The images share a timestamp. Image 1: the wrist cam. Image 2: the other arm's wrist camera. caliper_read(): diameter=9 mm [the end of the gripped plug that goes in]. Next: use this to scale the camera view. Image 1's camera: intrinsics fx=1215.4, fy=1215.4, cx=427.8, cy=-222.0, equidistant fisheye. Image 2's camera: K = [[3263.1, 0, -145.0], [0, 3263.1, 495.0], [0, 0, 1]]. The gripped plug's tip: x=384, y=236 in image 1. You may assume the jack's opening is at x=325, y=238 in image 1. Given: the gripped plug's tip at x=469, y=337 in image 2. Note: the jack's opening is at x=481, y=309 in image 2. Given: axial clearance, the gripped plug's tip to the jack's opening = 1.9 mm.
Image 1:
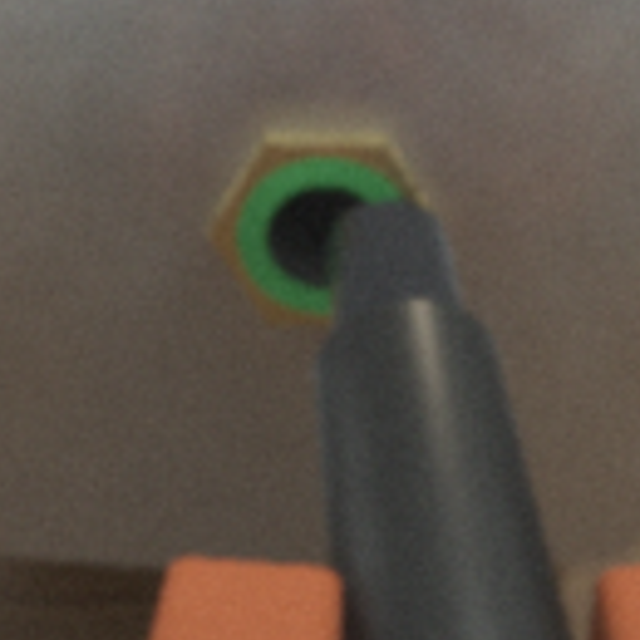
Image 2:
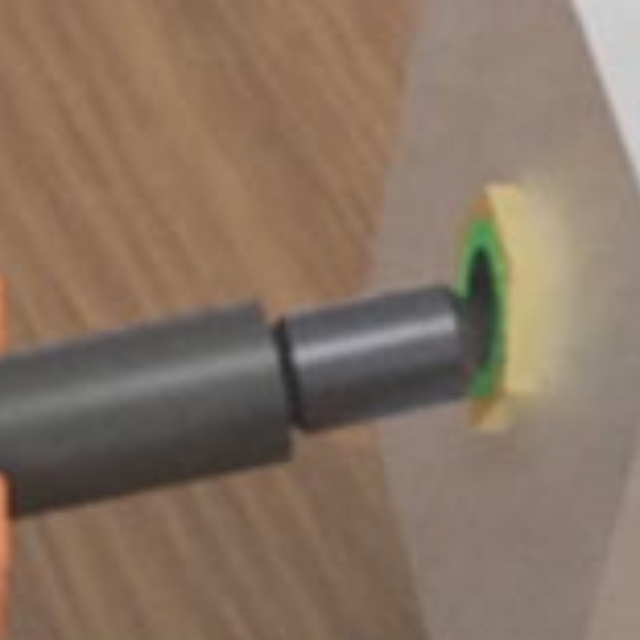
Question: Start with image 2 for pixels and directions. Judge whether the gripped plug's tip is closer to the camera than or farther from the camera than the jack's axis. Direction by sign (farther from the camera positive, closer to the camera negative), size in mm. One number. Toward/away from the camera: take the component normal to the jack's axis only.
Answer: -4.0
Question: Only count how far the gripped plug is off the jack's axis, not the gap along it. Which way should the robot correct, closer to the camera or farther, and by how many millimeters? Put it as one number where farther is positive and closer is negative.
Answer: +4.0 mm
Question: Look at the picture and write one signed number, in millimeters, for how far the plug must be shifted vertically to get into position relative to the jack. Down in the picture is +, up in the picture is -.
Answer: -2.0 mm
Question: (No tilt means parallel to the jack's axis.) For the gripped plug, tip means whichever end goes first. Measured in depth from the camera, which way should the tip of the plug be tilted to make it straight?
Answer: Away from the camera
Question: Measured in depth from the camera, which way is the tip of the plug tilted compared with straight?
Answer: Toward the camera
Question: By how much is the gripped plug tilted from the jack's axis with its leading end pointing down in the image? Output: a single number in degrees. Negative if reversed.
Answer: -12
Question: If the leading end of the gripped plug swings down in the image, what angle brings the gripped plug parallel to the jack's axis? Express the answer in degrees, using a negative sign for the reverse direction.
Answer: 12
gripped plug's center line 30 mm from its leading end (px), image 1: x=439, y=561
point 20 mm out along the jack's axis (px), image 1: x=328, y=379
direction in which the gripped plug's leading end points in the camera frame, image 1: [-0.13, -0.30, 0.94]
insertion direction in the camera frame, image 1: [-0.08, -0.08, 0.99]
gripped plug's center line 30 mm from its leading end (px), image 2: x=54, y=426
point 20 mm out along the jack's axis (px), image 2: x=206, y=311
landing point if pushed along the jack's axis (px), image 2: x=495, y=336
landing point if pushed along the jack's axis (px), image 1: x=383, y=225
